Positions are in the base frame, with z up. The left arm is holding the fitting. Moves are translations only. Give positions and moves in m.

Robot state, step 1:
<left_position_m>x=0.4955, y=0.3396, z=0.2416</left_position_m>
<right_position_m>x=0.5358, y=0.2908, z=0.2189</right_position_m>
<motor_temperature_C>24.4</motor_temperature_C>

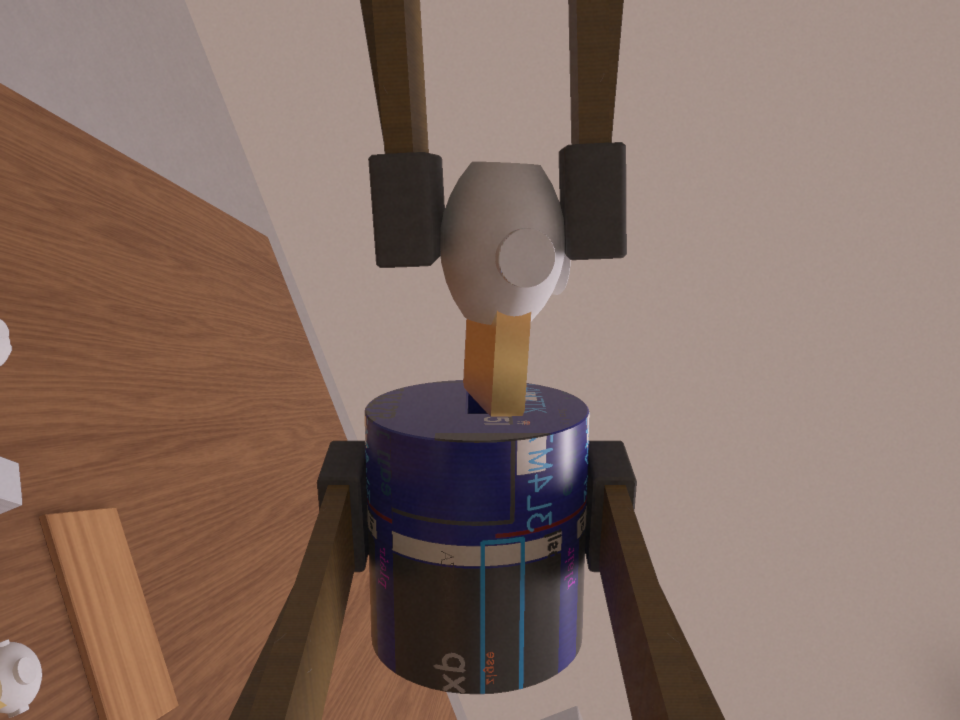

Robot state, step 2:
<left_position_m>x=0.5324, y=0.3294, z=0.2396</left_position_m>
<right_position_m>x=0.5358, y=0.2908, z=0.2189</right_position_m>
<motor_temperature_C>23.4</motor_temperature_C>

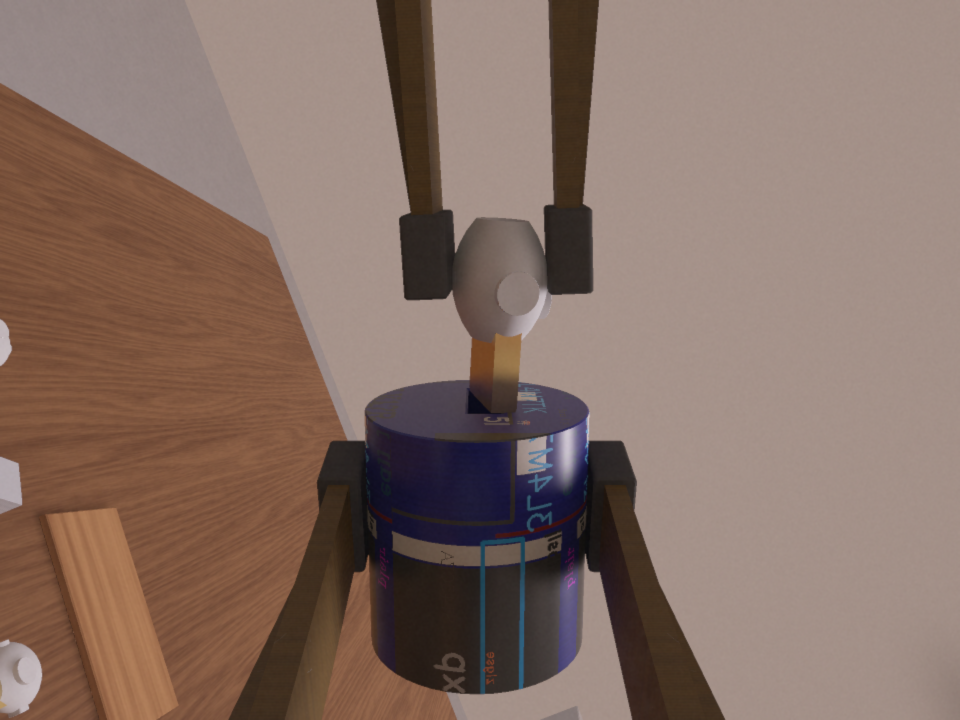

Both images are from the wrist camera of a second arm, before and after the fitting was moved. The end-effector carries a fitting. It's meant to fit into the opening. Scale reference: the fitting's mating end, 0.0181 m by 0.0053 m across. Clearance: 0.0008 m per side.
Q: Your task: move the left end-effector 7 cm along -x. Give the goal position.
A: x=0.4624, y=0.3294, z=0.2396
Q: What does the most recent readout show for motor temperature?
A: 23.4 C
